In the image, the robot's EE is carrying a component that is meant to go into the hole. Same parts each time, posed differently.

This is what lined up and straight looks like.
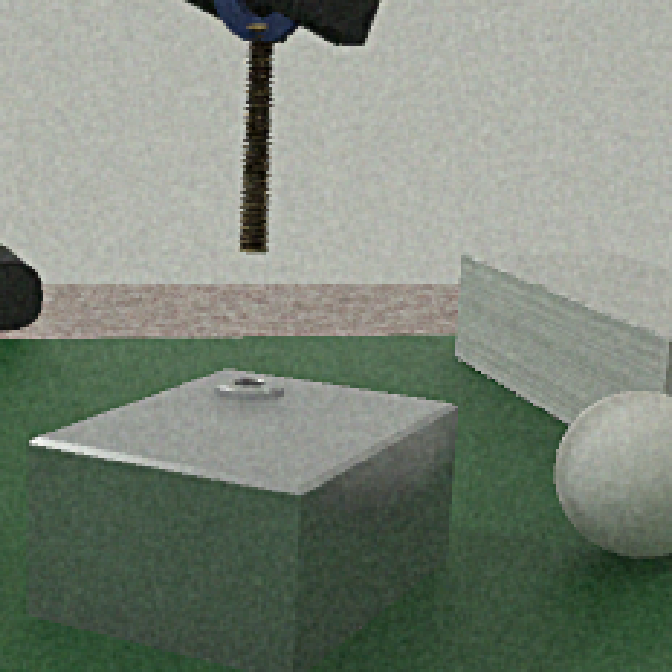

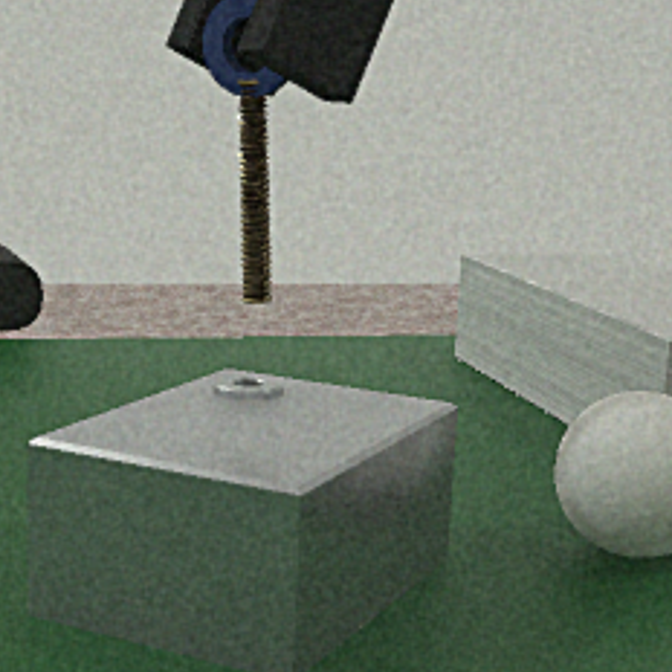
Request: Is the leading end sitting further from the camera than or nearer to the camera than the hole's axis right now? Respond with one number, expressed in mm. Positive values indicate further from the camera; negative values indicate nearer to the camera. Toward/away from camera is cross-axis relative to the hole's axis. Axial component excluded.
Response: 1
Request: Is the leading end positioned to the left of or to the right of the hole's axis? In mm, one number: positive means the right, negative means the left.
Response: 1
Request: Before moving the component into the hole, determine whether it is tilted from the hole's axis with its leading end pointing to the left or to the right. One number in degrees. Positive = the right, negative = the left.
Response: 3
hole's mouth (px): (248, 382)
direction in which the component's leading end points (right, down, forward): [0.02, 0.97, 0.26]

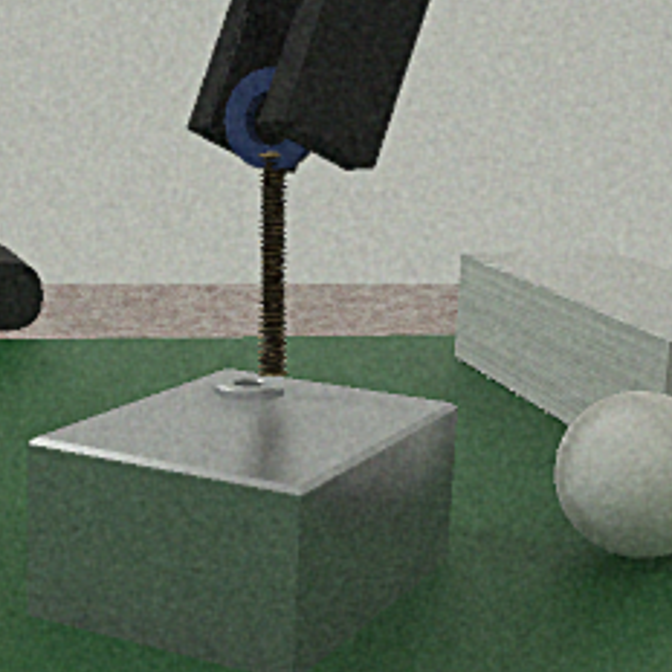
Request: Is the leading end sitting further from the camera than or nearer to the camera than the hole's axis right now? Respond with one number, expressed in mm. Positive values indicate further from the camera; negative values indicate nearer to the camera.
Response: -3
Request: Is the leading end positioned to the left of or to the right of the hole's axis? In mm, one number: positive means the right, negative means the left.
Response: 4
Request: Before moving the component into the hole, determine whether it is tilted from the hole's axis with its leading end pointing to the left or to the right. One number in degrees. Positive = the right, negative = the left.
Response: 2
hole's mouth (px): (248, 382)
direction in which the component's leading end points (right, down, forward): [0.00, 0.99, 0.10]

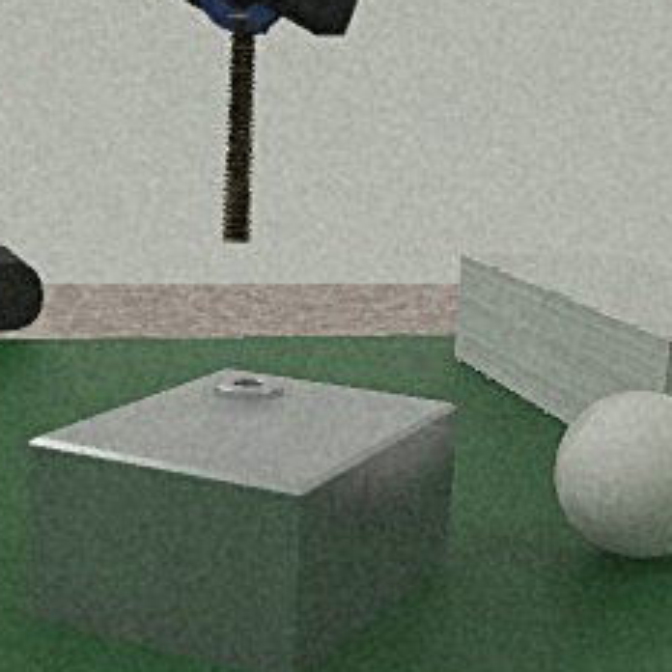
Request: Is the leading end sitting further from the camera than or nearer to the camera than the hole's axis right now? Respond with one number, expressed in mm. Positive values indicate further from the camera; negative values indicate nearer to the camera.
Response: 2
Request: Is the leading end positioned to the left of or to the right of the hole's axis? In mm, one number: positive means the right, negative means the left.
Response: -3
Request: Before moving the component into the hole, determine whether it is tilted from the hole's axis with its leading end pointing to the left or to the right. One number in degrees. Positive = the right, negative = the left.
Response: 0
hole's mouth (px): (248, 382)
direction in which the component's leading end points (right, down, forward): [-0.04, 0.97, 0.22]
